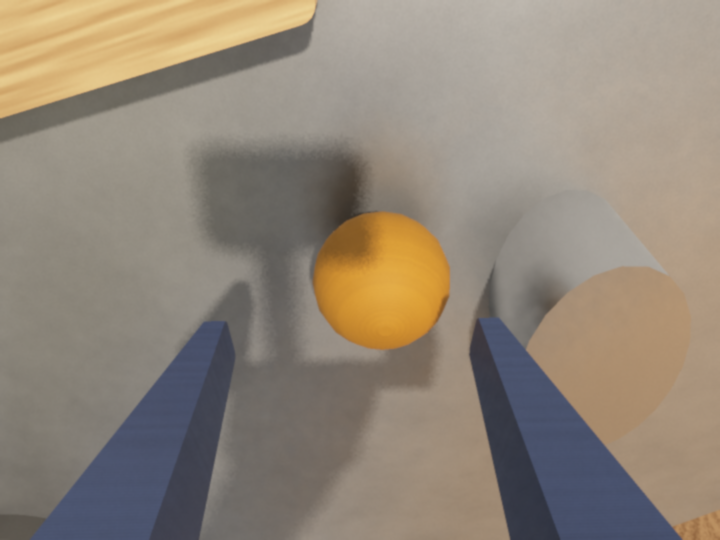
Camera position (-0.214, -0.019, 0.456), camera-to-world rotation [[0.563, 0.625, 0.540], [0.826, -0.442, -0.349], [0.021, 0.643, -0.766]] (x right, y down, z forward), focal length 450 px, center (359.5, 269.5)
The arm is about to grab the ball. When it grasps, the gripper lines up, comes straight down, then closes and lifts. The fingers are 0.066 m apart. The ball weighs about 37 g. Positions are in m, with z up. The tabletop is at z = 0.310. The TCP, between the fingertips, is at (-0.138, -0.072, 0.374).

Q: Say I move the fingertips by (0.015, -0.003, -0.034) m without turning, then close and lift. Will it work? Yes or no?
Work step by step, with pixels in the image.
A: Open fingertips: (276, 291) and (463, 288)
Their height above the table: 0.030 m
Way in: clear.
The fingers overlap it by 0.019 m from their tips.
Width at the pads: 0.048 m
Once gripped, the pads press on it about 10° from head-on.
Weight: about 37 g
Center of mass: (381, 280), 0.001 m horizontally from the middle of where it's gripped
The pads can hold that.
Answer: Yes
